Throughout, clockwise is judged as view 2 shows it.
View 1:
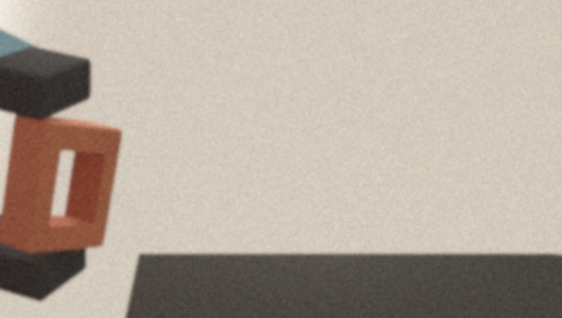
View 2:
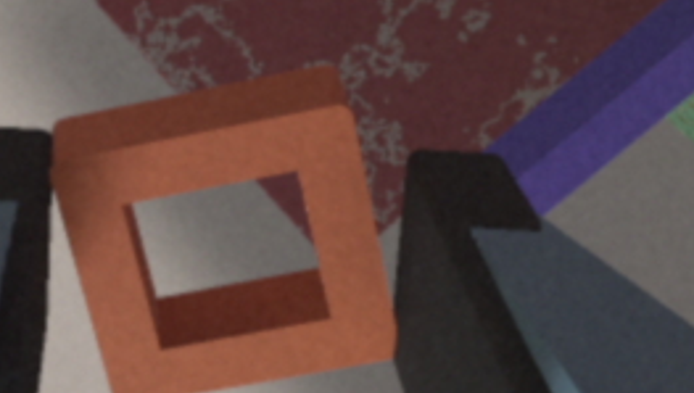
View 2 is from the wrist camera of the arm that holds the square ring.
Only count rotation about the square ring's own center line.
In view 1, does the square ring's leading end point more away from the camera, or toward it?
Toward
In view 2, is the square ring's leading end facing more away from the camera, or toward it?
Away
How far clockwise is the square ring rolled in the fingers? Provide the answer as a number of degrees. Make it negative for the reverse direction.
-15
